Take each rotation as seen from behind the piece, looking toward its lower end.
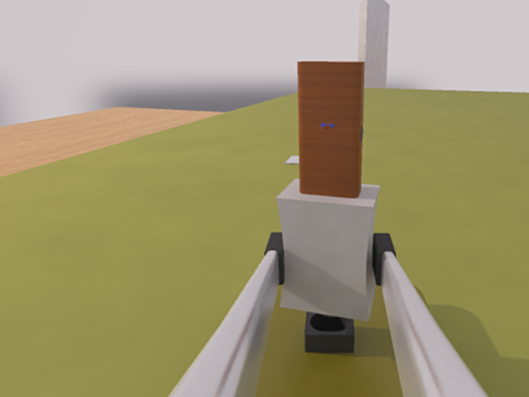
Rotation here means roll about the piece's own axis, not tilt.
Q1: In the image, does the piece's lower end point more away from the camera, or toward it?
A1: away

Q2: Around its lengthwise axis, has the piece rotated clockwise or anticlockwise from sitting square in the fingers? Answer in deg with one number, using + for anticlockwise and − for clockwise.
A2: -13
